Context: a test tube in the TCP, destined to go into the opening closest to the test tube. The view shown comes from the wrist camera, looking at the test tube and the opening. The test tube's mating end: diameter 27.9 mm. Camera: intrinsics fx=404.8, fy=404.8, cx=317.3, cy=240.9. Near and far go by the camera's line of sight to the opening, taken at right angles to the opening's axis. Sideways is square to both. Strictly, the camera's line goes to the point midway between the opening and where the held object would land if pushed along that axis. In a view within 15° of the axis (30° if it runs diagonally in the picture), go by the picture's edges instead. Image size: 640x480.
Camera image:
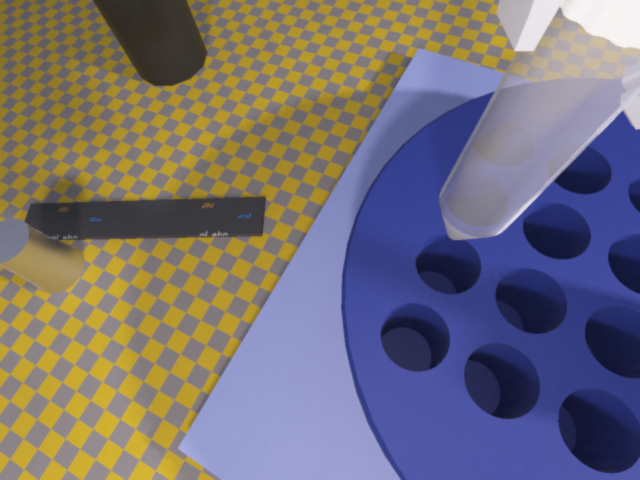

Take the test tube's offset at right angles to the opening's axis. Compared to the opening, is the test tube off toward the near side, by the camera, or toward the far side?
Toward the far side, 5 mm.
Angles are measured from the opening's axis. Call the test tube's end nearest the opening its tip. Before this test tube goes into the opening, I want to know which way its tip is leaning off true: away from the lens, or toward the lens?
Toward the lens
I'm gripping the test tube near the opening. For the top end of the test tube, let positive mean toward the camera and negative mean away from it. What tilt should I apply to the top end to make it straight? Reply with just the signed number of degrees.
3.6
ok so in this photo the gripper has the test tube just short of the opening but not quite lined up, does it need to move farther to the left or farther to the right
farther to the right
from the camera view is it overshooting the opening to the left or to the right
to the left
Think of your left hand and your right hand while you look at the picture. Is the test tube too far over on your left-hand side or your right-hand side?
It's too far over on the left-hand side.
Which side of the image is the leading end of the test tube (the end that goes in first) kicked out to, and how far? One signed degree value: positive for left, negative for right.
5.2°
